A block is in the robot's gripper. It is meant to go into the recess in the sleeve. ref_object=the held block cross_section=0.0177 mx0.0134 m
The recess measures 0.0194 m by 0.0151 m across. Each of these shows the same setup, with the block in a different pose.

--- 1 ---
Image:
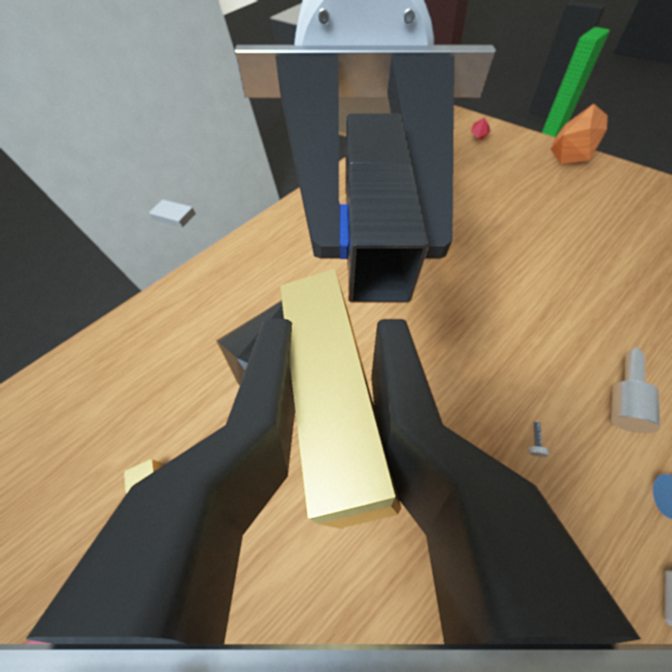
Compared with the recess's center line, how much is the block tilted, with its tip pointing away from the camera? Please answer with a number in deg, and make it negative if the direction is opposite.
3
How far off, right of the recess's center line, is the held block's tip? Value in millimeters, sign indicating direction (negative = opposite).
-17
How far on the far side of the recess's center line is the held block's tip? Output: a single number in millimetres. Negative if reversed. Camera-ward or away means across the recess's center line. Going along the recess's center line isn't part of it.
4
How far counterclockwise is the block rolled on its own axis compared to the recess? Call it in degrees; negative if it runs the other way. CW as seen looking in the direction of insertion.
13
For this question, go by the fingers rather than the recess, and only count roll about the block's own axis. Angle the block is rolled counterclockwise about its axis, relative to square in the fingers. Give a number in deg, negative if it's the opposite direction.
13
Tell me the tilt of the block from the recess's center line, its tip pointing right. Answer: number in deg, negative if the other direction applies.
-11
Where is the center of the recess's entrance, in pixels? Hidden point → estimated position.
[384, 277]
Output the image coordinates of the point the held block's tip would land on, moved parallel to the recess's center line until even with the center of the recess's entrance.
[317, 289]

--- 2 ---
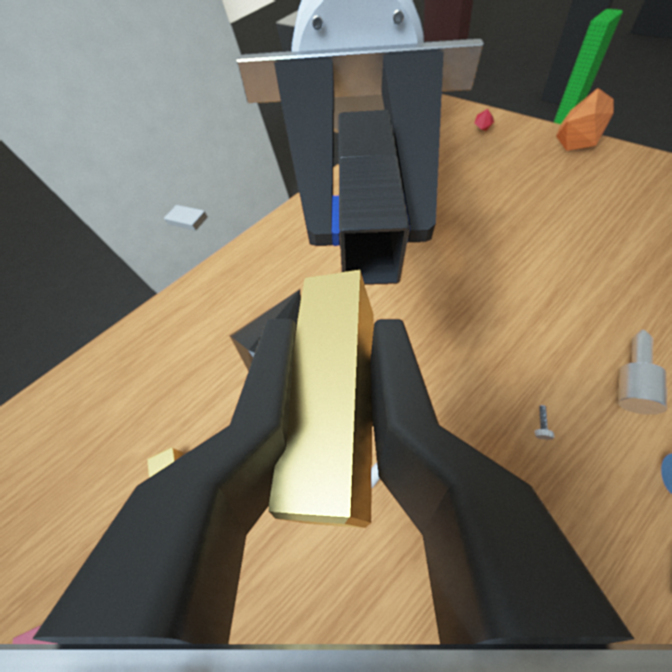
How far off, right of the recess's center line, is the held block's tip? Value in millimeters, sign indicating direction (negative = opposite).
-9
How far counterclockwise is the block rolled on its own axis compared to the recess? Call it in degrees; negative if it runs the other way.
13
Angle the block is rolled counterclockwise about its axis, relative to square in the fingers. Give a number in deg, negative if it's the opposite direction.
16
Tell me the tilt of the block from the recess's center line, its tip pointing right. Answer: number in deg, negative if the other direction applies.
4
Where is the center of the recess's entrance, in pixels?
[372, 259]
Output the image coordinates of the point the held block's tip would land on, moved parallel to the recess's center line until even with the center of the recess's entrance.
[341, 259]

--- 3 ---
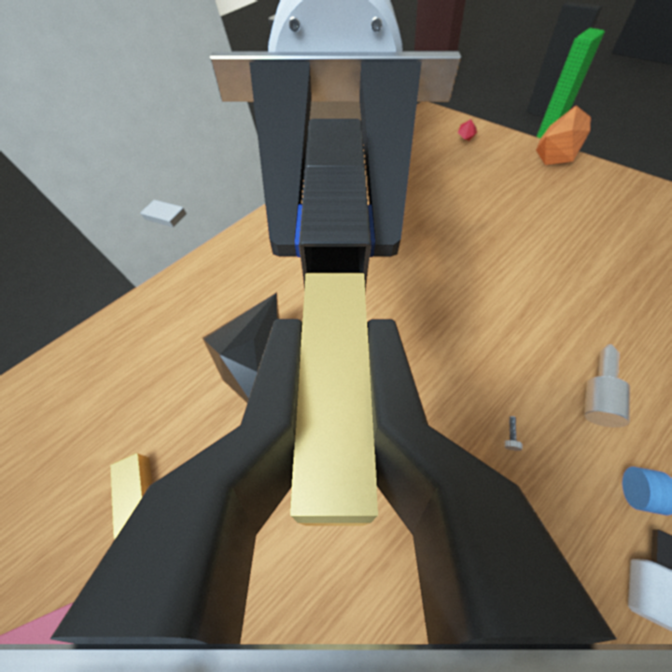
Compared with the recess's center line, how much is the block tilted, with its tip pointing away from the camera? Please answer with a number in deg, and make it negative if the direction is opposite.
0
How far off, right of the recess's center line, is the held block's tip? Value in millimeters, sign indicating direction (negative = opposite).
0
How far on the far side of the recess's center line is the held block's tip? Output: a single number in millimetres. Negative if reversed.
0
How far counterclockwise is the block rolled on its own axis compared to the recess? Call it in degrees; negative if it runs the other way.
0
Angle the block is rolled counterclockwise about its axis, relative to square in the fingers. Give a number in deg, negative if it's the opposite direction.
0
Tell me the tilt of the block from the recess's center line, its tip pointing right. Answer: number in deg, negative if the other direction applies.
0
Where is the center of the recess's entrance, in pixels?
[335, 273]
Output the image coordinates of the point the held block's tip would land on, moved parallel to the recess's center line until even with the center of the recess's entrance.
[335, 273]

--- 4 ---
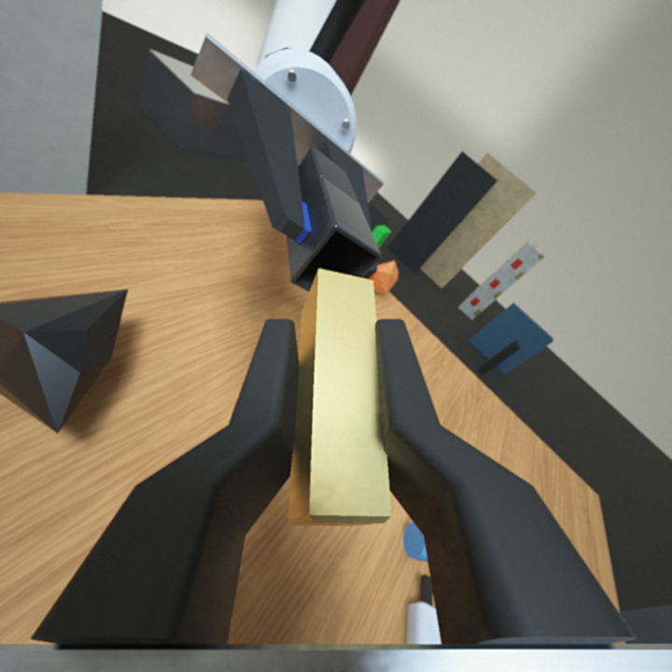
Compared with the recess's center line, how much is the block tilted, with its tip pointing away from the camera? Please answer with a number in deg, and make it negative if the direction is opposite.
-9
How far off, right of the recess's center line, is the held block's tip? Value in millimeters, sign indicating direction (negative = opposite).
-2
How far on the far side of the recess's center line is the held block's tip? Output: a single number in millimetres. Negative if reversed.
-2
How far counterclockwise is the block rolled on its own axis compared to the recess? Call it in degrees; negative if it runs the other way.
22
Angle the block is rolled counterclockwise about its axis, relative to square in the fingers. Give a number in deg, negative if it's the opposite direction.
-18
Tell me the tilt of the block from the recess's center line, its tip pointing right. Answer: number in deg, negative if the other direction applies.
10
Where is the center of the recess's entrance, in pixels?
[335, 269]
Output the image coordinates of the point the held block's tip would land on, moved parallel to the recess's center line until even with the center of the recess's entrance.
[328, 265]

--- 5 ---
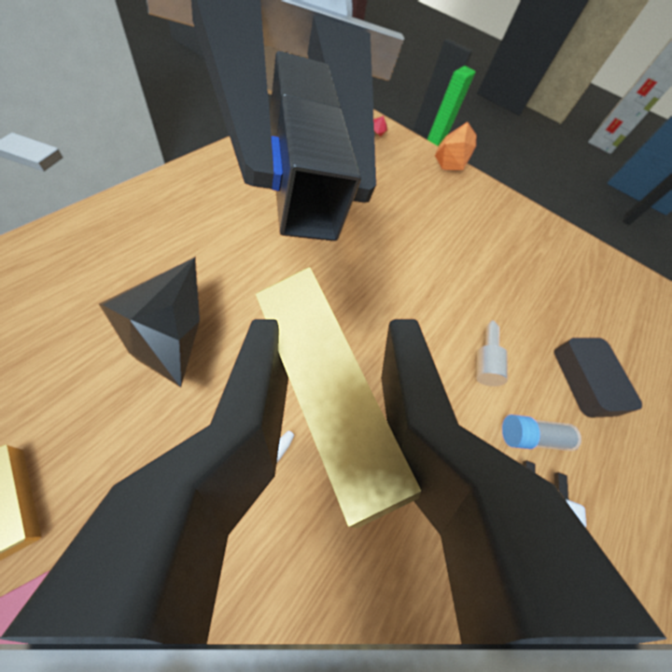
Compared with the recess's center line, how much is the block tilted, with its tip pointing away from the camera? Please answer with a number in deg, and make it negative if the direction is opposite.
-5
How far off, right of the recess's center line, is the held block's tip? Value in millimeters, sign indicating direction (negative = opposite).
-9
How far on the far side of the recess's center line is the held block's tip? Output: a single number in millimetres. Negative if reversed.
7
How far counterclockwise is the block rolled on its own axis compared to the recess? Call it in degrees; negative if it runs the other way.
28
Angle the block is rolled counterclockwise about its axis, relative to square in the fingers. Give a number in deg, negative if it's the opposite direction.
11
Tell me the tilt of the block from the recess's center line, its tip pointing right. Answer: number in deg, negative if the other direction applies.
-15
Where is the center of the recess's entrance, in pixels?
[317, 208]
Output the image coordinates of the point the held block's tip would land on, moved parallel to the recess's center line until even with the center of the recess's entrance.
[286, 233]

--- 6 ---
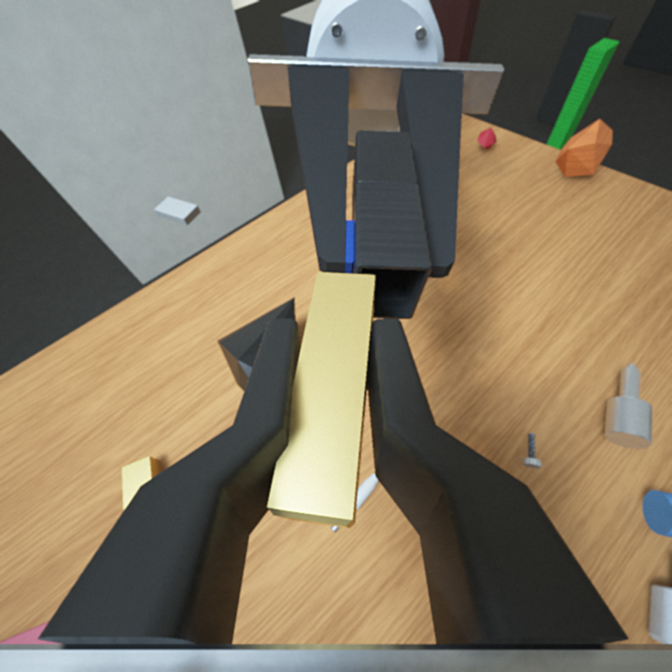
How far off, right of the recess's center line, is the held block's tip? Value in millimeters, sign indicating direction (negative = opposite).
-10
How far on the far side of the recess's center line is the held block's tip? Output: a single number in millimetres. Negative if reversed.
-2
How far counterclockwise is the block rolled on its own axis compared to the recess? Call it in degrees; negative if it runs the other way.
6
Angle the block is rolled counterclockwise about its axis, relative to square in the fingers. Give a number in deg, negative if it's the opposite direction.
4
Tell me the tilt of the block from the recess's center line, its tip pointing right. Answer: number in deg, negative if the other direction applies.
6
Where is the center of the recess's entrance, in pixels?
[387, 295]
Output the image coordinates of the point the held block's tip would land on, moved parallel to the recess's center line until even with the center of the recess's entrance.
[348, 292]

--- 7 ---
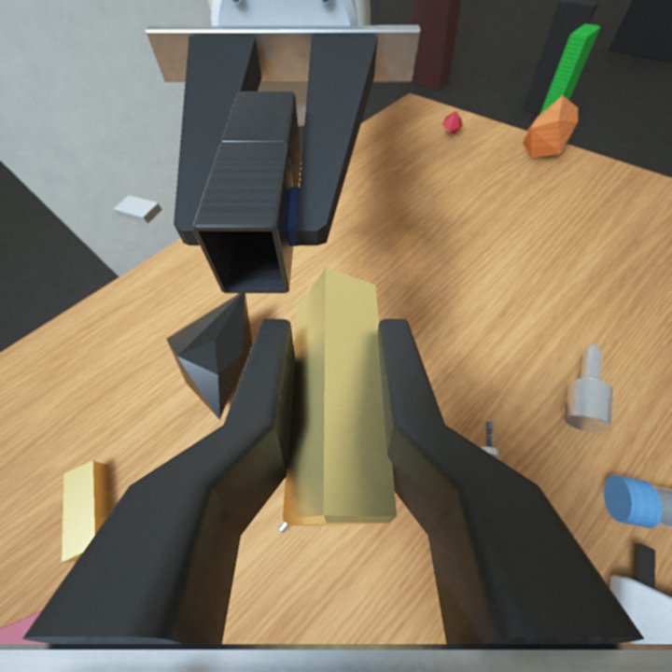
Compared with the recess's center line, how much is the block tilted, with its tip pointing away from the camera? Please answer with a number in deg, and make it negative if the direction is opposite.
0
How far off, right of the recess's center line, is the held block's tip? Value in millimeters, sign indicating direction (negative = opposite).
21
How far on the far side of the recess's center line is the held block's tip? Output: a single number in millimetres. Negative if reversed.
7
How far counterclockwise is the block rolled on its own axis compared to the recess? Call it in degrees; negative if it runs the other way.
-28
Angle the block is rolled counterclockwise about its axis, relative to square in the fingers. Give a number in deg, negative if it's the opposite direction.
-28
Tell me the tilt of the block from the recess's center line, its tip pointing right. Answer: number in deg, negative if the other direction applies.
0
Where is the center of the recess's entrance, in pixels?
[246, 264]
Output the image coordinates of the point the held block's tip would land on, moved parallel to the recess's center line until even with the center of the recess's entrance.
[333, 292]

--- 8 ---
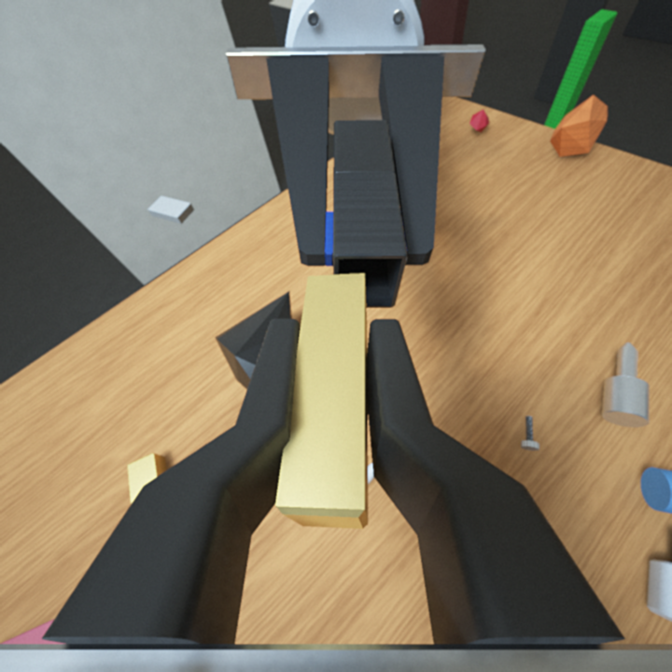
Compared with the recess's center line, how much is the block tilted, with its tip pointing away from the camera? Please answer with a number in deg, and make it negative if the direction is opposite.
6
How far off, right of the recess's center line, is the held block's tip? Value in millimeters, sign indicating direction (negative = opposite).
-7
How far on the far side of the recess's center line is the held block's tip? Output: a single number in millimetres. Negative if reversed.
1
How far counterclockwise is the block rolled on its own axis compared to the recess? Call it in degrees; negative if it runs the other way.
6
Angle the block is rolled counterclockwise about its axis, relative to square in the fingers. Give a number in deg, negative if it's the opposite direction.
6
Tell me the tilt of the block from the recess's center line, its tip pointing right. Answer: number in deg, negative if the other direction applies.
2
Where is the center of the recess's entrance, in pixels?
[367, 284]
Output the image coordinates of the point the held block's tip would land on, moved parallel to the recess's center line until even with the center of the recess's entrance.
[339, 287]
